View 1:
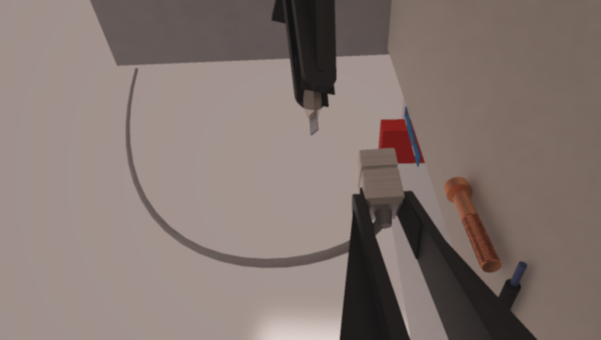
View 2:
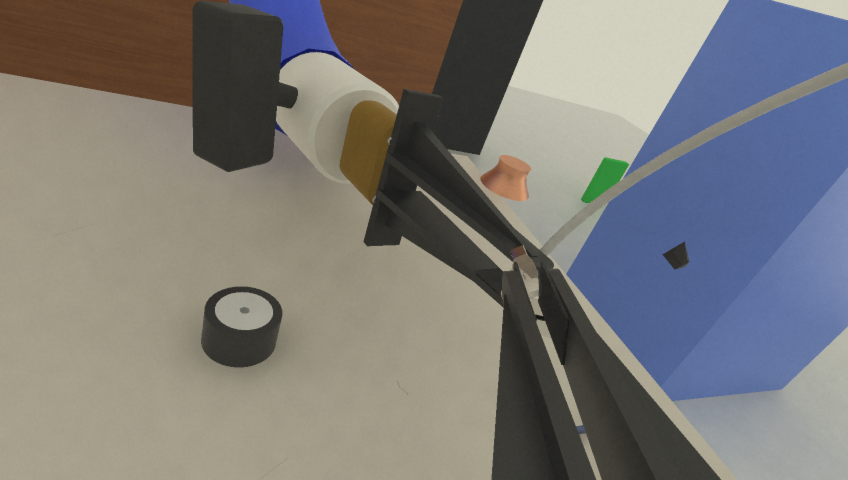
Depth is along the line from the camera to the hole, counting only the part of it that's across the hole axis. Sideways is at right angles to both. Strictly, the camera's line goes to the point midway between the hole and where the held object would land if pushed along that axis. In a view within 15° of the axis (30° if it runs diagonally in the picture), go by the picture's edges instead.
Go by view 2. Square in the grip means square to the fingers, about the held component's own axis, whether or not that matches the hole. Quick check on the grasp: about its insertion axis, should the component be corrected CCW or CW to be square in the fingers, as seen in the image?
CW
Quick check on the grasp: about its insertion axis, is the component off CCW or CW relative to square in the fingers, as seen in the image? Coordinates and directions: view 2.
CCW
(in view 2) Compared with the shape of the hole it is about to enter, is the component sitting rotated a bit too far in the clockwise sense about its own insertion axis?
No
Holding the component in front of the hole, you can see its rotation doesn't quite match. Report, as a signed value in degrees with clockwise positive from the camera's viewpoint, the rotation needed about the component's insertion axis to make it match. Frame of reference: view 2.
+42 degrees
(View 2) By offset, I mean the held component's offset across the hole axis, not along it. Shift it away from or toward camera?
Away
